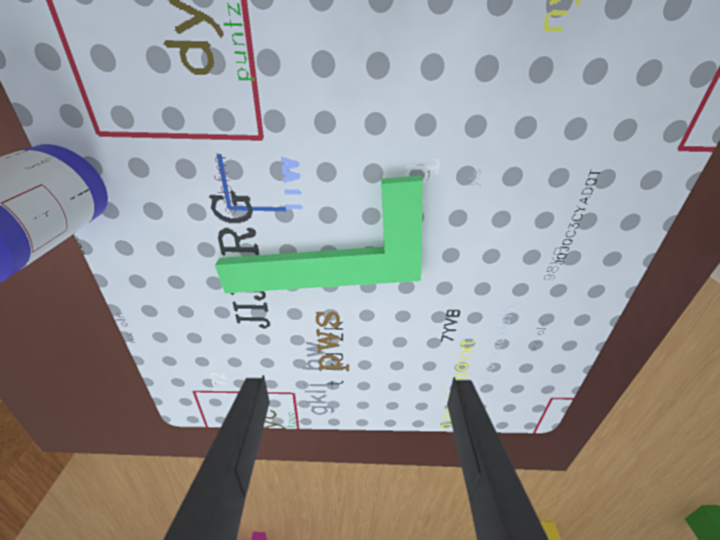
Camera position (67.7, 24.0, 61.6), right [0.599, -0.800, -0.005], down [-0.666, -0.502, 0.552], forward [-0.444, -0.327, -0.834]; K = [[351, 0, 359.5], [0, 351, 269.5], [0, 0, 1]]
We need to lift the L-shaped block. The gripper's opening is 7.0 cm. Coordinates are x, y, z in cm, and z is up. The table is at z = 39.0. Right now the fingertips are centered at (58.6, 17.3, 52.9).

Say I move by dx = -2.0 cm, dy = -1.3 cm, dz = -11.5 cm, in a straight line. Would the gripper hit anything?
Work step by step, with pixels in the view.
Path of the gripper's tip: (358, 389) to (358, 273)
Height above the table: 13.9 cm to 2.4 cm
Nothing is in the way.
Answer: No.
